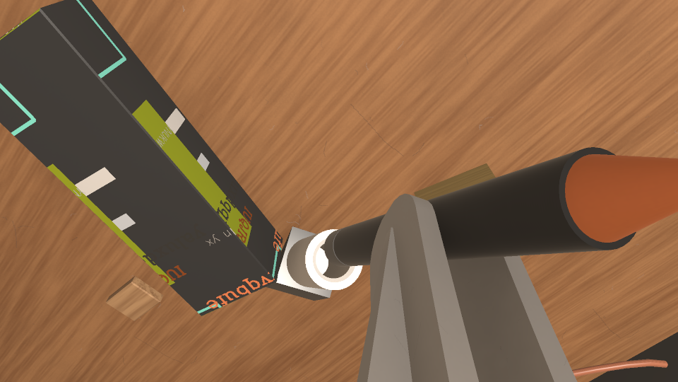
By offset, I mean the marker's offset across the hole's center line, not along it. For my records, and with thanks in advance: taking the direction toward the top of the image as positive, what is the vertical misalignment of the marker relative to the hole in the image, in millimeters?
+4 mm

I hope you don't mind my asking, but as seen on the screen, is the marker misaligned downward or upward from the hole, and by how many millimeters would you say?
Upward, 4 mm

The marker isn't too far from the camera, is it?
Yes, it is.

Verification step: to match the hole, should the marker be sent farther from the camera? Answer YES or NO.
NO
